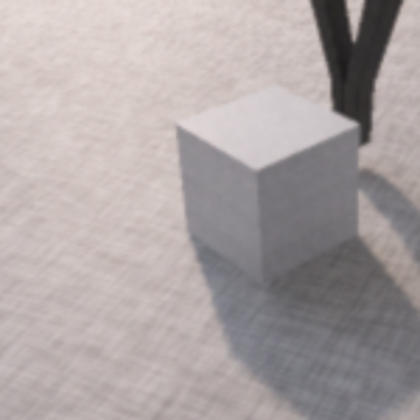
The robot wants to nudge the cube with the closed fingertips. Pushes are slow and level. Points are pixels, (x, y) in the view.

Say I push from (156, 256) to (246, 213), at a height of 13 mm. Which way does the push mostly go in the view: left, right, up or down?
right

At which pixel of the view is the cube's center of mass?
(269, 180)

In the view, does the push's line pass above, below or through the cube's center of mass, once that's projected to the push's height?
Through it

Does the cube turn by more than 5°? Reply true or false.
false
